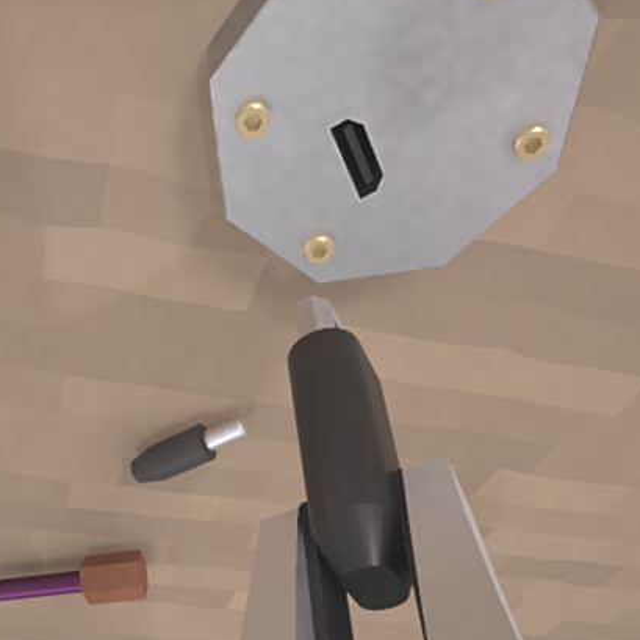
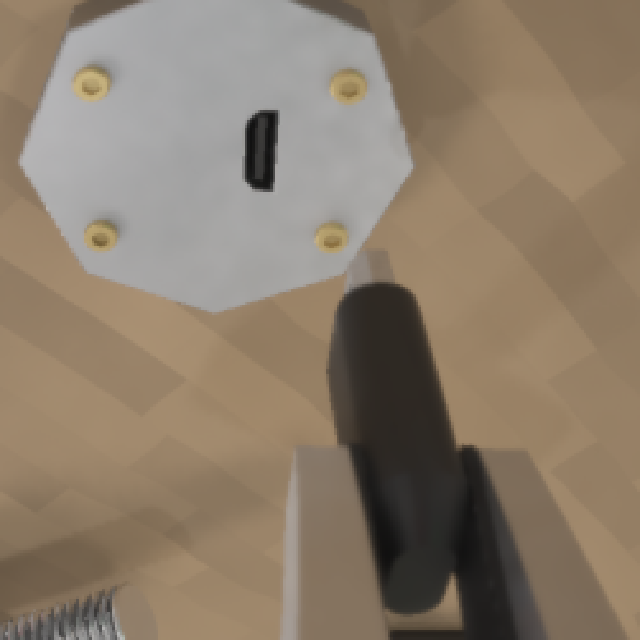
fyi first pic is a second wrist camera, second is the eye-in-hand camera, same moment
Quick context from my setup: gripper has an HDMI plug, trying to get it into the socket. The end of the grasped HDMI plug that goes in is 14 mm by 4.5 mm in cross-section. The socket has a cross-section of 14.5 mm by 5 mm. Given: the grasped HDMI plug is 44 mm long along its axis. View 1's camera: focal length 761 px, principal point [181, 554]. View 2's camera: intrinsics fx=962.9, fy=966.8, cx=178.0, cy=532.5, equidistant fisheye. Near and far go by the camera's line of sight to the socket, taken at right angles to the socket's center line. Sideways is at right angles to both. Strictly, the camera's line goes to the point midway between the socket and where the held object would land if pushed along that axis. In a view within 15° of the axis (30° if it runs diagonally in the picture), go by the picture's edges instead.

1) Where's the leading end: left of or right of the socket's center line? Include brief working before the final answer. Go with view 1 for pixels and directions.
Leading end at [326, 328], socket at [359, 157]
Gap along the axis ≈ 35.4 mm
Pushed straight in, it lands at [300, 187]
Its miss has a component of 64.7 px left
Scale that way ≈ 6.22 px/mm
Offset = 64.7 / 6.22 = 10.4 mm
Answer: Left

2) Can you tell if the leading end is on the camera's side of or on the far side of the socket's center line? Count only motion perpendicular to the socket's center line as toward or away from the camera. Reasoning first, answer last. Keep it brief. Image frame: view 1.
View 1: leading end at [326, 328], socket at [359, 157]
View 2: leading end at [361, 293], socket at [260, 151]
Let g be the gap along the axis, d the offset away from view 1's camera, and s the offset to the right in view 1
s ≈ -10.4 mm
In view 1 it looks 19.8 mm out along the axis: 0.54 g + 0.84 d + 0.06 s = 19.8
In view 2 it looks 19.1 mm out along the axis: 0.49 g - 0.82 d - 0.29 s = 19.1
Solving: g = 35.4 mm, d = 1.5 mm
Answer: Far side

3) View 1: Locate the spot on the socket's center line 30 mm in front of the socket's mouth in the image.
[390, 274]

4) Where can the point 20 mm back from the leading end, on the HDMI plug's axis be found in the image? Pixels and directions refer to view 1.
[346, 432]

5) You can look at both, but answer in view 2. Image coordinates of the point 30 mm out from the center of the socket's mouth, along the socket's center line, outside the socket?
[275, 264]

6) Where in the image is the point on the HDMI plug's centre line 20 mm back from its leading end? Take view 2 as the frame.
[385, 404]

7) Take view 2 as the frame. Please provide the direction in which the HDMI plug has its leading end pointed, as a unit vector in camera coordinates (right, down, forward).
[0.00, -0.78, 0.62]

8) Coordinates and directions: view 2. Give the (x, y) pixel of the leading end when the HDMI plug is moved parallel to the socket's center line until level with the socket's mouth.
[328, 155]
